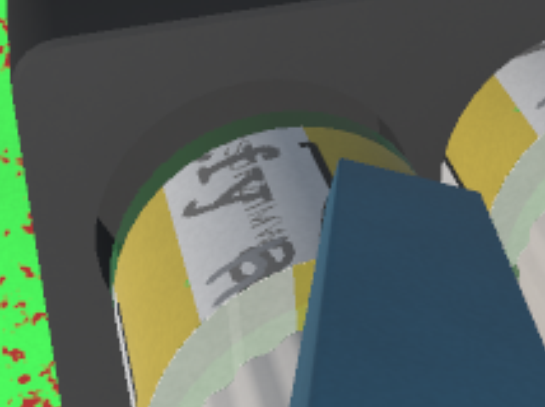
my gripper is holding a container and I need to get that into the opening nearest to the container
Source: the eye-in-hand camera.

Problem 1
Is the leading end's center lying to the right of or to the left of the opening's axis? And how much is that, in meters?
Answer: 0.0005 m right
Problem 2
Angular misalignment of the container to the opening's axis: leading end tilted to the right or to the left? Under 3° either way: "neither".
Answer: neither
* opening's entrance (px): [259, 221]
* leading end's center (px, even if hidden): [272, 248]
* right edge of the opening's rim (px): [409, 167]
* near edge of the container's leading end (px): [231, 128]
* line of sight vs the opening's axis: 36°
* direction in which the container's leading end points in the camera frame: [-0.29, -0.34, 0.89]
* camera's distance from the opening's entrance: 19.3 cm
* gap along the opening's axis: 0.0081 m
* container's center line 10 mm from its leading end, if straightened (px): [288, 295]
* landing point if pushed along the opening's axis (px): [260, 213]
